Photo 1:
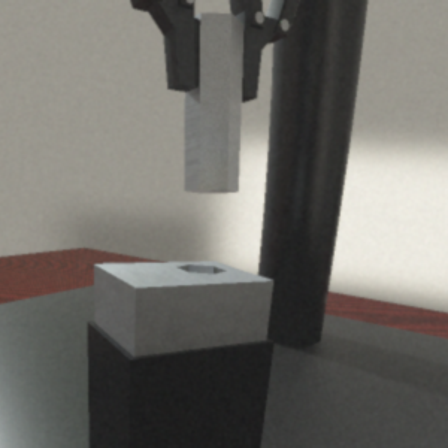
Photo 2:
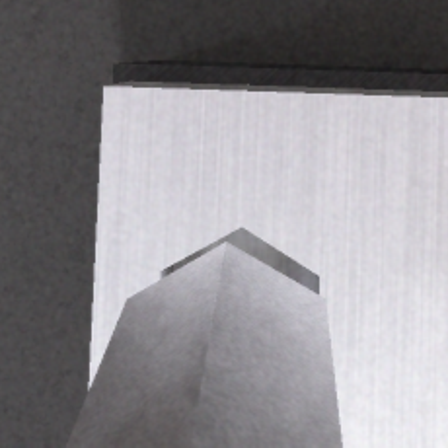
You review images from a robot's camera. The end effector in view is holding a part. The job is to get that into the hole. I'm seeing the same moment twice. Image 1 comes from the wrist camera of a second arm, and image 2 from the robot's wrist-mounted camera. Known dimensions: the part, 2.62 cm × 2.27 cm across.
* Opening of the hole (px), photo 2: x=238, y=320
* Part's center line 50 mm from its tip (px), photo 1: x=213, y=75
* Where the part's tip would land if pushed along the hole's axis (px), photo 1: x=205, y=270
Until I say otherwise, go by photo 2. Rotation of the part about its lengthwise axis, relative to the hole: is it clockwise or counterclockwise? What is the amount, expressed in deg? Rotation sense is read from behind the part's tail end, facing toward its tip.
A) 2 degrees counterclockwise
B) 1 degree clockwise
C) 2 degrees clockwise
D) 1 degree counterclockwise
A
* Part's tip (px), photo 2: x=226, y=356
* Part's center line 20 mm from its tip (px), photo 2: x=216, y=430
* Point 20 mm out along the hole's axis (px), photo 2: x=232, y=355
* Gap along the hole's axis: 38.3 mm
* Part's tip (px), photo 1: x=211, y=191
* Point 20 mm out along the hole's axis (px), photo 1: x=204, y=229
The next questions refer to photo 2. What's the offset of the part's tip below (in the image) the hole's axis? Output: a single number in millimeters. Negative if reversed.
-4.3
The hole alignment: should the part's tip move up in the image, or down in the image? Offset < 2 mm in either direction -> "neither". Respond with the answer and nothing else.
Down
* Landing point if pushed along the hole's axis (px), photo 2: x=239, y=290
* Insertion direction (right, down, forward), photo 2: [0.00, 0.11, 0.99]
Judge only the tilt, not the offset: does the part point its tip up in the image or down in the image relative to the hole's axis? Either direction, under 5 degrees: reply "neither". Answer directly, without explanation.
Up
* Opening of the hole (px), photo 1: x=201, y=269
